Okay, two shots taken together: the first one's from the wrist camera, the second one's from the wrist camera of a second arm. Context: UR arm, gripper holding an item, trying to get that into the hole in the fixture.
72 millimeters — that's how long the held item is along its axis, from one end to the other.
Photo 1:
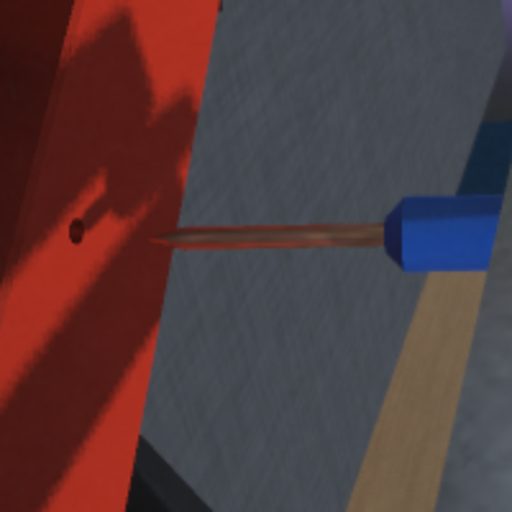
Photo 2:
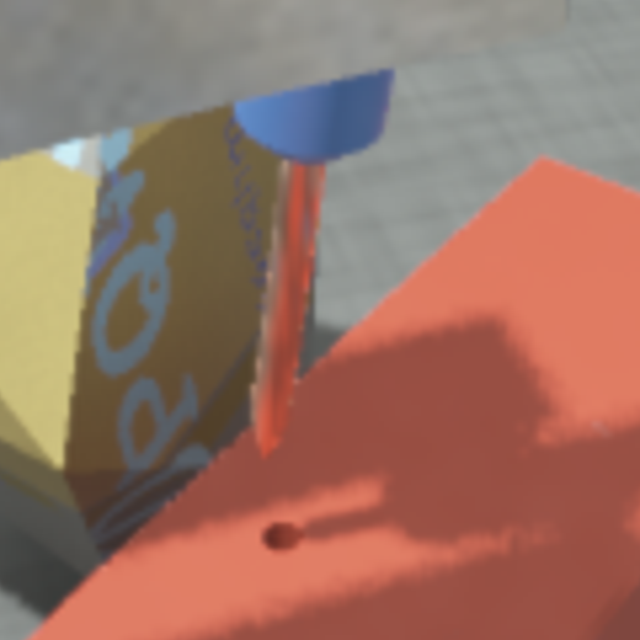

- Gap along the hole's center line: 7.9 mm
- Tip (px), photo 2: (265, 457)
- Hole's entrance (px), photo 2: (282, 536)
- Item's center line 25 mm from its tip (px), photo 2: (309, 119)
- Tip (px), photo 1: (149, 239)
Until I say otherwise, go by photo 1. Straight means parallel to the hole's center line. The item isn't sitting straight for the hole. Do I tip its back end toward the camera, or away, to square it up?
Toward
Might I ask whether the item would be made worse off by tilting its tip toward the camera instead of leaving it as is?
Yes
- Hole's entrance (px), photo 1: (76, 231)
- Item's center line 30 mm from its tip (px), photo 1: (450, 233)
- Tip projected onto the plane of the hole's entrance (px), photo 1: (74, 241)
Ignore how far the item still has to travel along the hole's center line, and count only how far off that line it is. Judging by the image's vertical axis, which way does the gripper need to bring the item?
Up
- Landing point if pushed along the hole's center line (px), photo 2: (272, 546)
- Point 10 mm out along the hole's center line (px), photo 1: (171, 228)
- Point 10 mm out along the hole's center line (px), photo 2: (274, 421)
